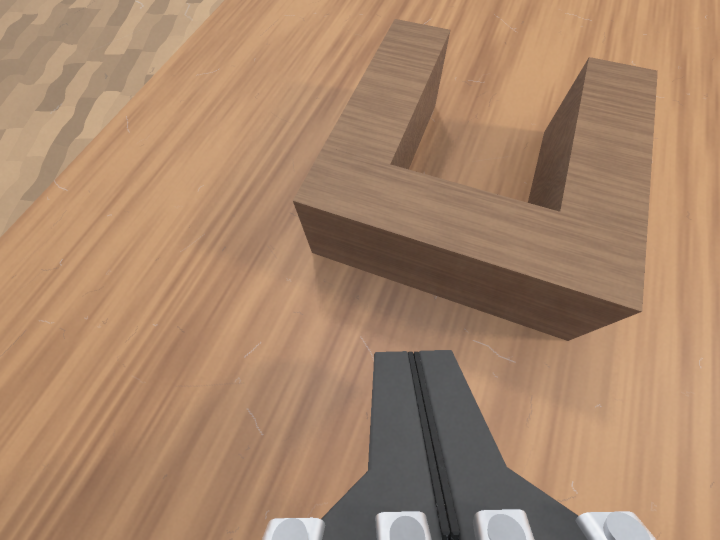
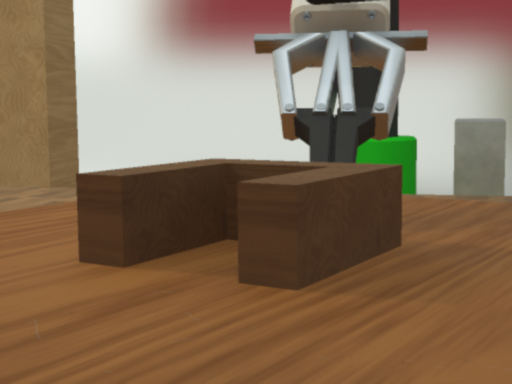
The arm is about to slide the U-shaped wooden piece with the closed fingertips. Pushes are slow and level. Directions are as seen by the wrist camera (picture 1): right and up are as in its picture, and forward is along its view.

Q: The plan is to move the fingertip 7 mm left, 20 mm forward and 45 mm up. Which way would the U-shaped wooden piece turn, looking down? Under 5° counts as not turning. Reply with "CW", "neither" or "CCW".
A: CW
